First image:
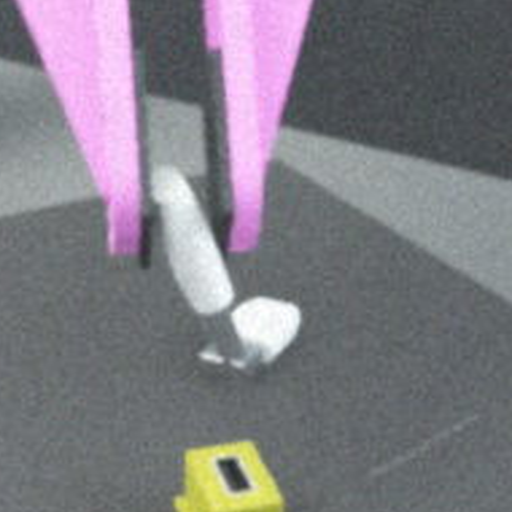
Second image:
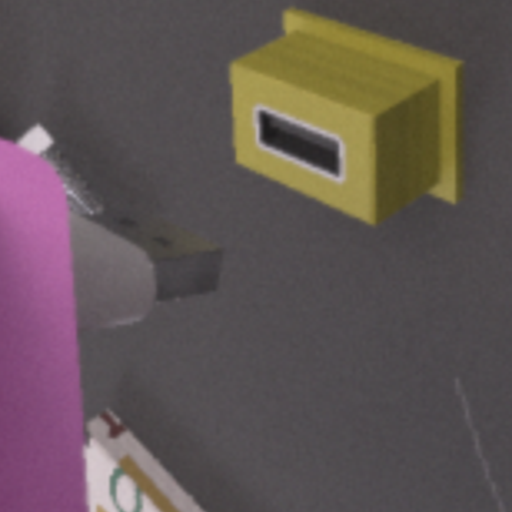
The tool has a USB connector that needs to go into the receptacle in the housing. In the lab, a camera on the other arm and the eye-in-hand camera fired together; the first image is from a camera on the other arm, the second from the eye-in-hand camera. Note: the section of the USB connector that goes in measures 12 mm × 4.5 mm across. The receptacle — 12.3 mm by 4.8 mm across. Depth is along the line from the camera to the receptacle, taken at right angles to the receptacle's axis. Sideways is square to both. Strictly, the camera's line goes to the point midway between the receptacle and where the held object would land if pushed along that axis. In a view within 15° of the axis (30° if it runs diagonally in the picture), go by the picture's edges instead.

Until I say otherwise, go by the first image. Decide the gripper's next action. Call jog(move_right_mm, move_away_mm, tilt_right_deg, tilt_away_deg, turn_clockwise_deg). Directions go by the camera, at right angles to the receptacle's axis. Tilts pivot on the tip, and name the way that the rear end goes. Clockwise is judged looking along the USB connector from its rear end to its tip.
jog(1.6, -4.8, 20, 5, 1)

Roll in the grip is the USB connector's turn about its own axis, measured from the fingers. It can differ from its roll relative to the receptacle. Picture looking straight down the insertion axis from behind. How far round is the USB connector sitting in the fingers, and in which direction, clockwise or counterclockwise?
11° counterclockwise

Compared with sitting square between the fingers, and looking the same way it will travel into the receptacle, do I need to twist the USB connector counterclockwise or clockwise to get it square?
clockwise
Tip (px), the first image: (227, 346)
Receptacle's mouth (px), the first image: (233, 474)
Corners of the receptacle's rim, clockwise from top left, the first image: (213, 459), (235, 456), (254, 490), (230, 494)
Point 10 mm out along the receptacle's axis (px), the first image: (234, 431)
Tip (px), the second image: (178, 247)
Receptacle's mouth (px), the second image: (298, 142)
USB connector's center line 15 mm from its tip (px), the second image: (74, 263)
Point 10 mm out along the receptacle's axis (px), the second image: (241, 174)
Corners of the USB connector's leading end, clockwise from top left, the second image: (141, 206), (226, 248), (218, 292), (134, 247)
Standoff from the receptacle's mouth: 25.3 mm
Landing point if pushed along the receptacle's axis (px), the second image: (332, 155)
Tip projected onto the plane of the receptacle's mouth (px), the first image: (225, 460)

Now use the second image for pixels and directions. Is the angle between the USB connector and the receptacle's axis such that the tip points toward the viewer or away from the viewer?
Away

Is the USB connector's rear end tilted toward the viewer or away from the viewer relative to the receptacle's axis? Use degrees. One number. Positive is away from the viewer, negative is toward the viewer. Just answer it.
-14
